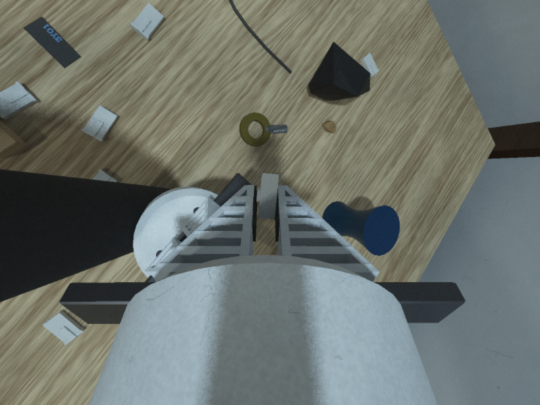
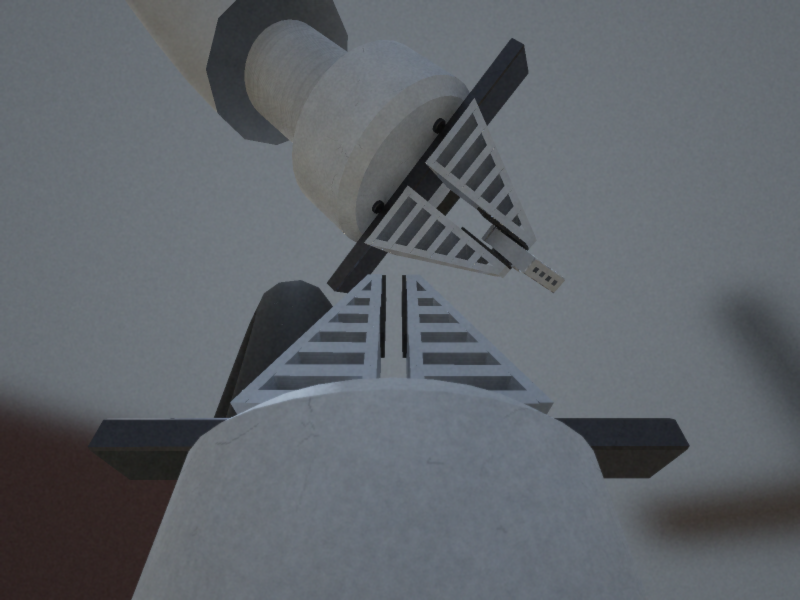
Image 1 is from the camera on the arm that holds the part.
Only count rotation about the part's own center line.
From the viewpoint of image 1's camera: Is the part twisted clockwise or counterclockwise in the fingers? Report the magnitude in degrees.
5° clockwise
